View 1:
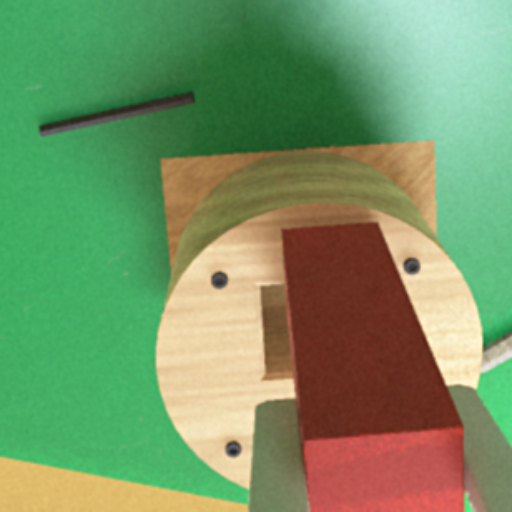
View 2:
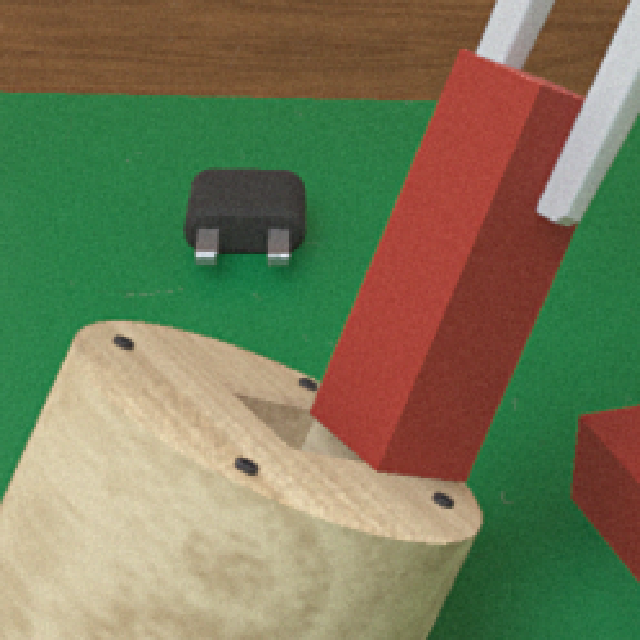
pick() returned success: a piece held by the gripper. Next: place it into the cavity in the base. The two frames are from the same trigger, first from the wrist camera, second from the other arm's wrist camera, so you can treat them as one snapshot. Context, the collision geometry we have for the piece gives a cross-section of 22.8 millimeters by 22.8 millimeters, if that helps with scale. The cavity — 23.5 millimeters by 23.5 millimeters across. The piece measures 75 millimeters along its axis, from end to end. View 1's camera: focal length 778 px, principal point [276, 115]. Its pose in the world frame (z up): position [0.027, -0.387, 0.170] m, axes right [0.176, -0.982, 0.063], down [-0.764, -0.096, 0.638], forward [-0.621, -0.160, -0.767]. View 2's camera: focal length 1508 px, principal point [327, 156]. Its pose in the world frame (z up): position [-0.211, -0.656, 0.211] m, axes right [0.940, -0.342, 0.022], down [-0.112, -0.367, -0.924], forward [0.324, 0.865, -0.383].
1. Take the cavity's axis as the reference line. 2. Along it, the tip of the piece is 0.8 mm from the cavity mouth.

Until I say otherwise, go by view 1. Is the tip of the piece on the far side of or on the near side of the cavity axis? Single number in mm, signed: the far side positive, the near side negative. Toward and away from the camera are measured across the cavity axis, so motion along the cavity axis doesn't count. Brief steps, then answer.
View 1: tip at [331, 269], cavity at [310, 328]
View 2: tip at [386, 448], cavity at [307, 424]
Let g be the gap along the axis, d the offset away from view 1's camera, and s the offset to the right in view 1
s ≈ 8.1 mm
In view 1 it looks -12.7 mm out along the axis: 0.47 g + 0.88 d - 0.04 s = -12.7
In view 2 it looks 2.3 mm out along the axis: 0.96 g - 0.21 d - 0.17 s = 2.3
Solving: g = 0.7 mm, d = -14.4 mm
So: -14.4
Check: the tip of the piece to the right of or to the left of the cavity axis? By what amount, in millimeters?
Right, 8.1 mm
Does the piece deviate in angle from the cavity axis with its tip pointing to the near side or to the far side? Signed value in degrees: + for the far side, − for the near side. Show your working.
If it were straight, the piece would be seen about 24° from end-on
It's seen about 27° from end-on
Its rear end leans 27 - 24 = 3° to the far side, so its tip points to the near side
So: -3
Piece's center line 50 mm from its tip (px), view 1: [361, 395]
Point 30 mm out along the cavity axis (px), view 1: [322, 398]
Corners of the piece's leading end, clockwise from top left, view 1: [281, 228], [377, 221], [380, 308], [287, 315]
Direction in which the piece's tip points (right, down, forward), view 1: [-0.04, -0.26, 0.97]
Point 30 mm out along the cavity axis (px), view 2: [374, 280]
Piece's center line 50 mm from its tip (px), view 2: [488, 207]
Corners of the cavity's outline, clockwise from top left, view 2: [228, 385], [321, 405], [388, 464], [292, 446]
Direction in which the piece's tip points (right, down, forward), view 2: [-0.37, 0.92, 0.13]
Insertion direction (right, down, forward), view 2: [-0.41, 0.90, 0.11]
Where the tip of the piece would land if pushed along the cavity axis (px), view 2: [384, 451]
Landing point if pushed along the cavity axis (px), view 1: [331, 268]
